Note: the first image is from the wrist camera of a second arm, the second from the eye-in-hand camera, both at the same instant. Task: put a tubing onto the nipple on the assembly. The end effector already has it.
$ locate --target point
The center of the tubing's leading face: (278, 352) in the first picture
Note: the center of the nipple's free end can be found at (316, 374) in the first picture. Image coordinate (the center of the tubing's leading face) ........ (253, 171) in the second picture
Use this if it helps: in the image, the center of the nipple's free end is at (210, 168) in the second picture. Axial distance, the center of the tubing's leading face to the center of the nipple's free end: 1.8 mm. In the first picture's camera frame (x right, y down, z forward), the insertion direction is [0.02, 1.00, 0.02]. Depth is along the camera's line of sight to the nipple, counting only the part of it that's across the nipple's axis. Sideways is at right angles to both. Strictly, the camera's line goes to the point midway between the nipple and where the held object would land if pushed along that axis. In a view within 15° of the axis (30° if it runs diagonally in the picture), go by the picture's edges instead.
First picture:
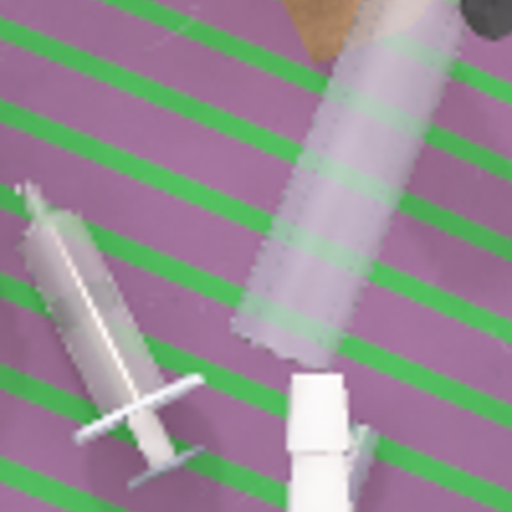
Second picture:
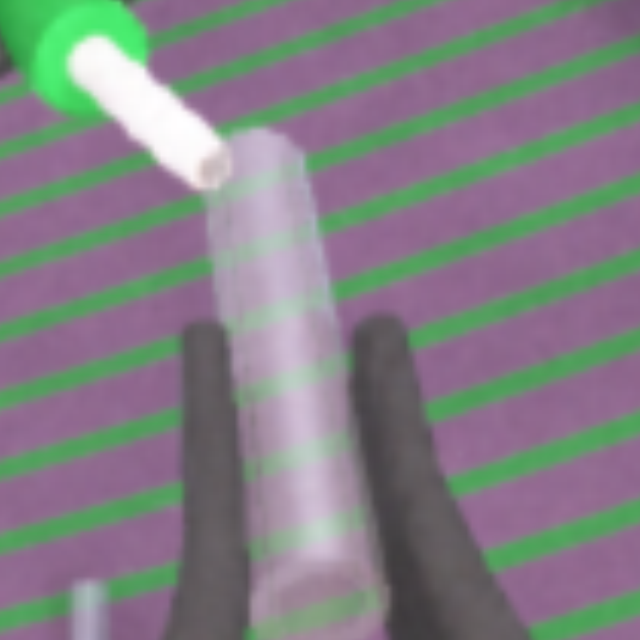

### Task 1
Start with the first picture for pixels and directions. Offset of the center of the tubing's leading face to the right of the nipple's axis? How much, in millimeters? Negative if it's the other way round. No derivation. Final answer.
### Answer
-3.1
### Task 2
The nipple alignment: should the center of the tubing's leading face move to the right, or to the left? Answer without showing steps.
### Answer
right
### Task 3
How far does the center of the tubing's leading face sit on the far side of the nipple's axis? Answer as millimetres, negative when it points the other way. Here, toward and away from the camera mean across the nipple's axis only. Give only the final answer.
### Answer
1.2
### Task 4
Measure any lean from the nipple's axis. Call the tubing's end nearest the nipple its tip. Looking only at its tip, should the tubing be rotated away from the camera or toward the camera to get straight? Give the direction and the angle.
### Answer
Toward the camera, 2°
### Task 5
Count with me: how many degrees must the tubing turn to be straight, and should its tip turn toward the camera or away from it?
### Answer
2 degrees, toward the camera.
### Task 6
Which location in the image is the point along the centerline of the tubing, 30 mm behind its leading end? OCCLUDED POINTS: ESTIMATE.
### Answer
(413, 18)
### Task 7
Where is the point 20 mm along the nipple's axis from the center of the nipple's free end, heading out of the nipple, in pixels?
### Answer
(310, 131)
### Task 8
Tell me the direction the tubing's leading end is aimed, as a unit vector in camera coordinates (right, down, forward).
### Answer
[-0.37, 0.92, 0.10]
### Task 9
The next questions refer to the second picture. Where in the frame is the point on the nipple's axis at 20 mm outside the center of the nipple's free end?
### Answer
(324, 270)
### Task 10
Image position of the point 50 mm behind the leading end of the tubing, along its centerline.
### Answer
(314, 569)
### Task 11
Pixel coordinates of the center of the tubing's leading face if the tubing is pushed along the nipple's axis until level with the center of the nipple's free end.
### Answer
(244, 163)
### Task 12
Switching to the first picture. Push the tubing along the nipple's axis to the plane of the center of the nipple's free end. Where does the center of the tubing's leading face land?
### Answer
(279, 374)
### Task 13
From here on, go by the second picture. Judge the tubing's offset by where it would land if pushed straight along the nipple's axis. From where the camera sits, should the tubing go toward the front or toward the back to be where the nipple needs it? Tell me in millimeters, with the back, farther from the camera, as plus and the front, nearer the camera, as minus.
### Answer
-2.4 mm
